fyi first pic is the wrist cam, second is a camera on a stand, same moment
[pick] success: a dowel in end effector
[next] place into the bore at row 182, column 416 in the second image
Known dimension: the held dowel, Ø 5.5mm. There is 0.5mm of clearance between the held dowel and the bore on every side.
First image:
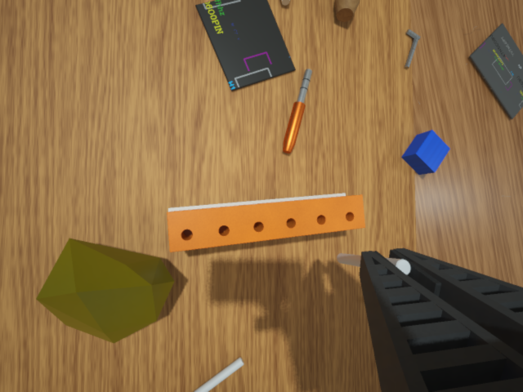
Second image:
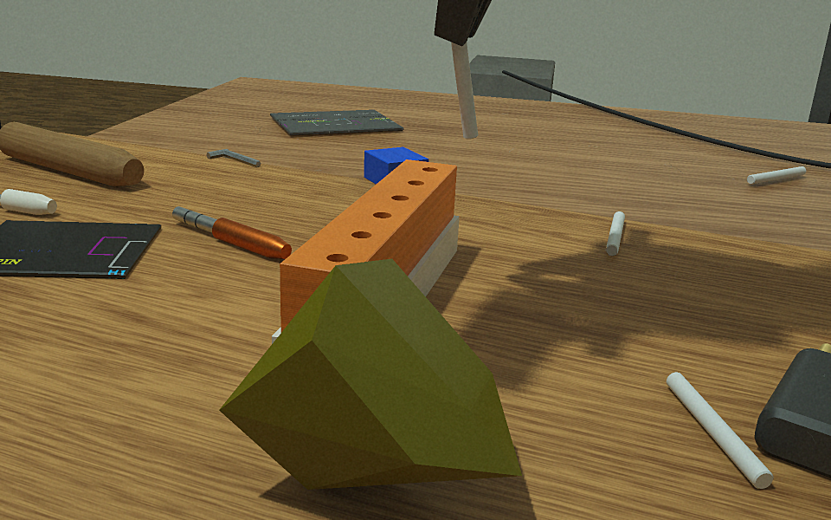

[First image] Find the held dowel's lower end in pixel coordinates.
(341, 258)
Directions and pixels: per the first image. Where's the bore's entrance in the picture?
(321, 219)
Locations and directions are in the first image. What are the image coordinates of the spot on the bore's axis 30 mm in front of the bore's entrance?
(349, 223)
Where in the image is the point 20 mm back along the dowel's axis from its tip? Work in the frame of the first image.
(359, 260)
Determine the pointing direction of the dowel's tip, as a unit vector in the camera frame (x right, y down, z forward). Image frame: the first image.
[-0.09, 0.19, 0.98]
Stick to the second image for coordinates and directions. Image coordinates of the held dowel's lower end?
(470, 137)
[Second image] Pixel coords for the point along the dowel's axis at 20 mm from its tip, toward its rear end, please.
(464, 83)
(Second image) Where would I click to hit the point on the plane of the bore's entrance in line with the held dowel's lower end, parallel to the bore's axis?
(467, 189)
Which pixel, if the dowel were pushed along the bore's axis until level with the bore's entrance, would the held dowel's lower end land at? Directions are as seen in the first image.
(323, 251)
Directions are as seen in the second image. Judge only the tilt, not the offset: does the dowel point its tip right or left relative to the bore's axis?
Right
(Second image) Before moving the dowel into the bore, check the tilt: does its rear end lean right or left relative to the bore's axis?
Left
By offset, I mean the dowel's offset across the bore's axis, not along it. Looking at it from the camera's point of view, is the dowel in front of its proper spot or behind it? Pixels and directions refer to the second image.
front
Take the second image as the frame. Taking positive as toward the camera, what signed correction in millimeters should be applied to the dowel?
-5.2 mm
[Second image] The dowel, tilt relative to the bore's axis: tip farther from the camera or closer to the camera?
Farther
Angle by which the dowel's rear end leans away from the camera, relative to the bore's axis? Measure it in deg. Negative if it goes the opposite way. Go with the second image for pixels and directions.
-4
